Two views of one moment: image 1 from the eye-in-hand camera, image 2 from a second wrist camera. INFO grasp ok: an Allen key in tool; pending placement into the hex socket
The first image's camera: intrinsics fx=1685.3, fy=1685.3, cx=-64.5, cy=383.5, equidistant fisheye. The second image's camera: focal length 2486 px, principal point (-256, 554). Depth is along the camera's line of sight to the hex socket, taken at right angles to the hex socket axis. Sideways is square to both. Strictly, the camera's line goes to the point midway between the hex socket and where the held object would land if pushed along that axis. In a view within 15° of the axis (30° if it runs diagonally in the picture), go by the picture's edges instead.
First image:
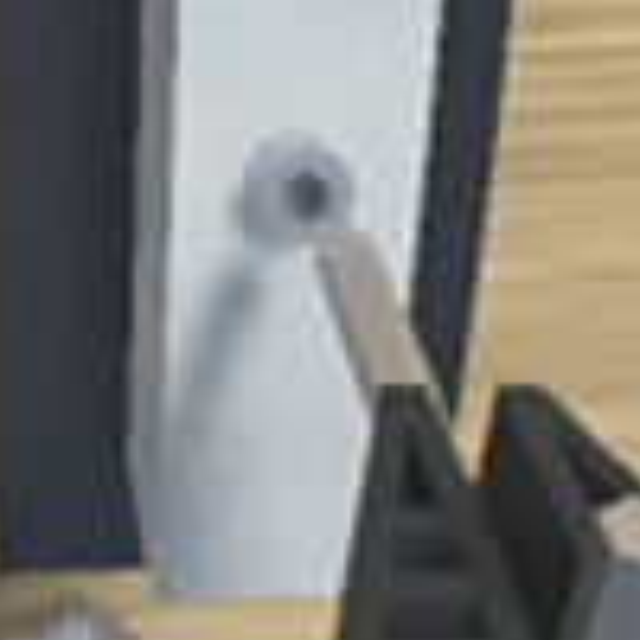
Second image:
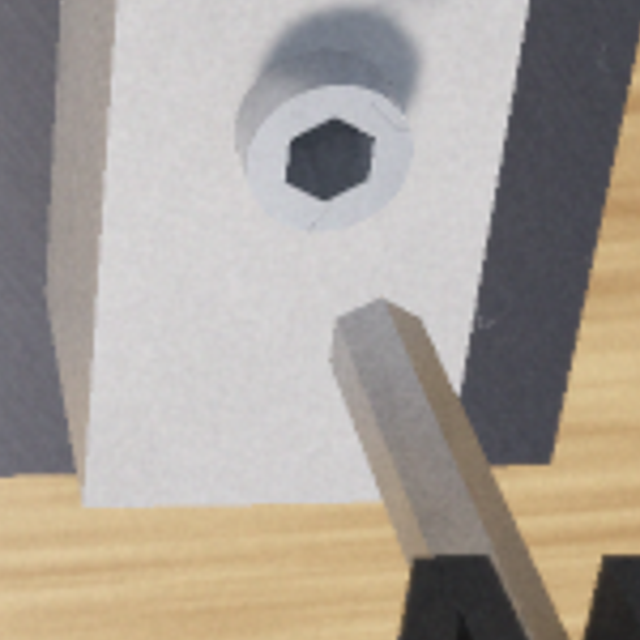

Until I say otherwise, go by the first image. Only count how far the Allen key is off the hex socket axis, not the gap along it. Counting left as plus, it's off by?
-1 mm

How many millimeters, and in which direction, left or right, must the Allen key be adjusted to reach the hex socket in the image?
1 mm, left

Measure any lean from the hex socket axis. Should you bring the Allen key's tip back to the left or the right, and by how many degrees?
The left, 2°

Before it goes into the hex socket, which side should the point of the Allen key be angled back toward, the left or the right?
It should be angled back toward the left.

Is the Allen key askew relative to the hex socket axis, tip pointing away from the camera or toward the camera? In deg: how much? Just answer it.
4 degrees toward

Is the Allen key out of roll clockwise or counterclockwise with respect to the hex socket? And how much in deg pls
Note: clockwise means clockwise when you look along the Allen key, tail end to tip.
2 degrees clockwise

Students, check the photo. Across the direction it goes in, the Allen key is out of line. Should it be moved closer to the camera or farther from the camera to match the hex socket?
Farther

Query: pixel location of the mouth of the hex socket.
(303, 199)

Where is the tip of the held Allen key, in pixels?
(342, 249)

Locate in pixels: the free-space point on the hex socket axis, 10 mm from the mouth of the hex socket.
(324, 245)

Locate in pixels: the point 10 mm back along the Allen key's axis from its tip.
(367, 311)

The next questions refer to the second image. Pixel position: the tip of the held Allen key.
(373, 337)

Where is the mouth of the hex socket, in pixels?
(329, 160)

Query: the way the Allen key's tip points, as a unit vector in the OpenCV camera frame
[0.01, -0.55, 0.84]

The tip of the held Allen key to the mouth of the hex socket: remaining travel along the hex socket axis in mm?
16 mm

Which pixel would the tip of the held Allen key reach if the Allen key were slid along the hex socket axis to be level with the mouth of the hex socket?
(323, 198)

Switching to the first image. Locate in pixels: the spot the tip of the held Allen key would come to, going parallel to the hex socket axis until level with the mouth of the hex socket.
(306, 173)
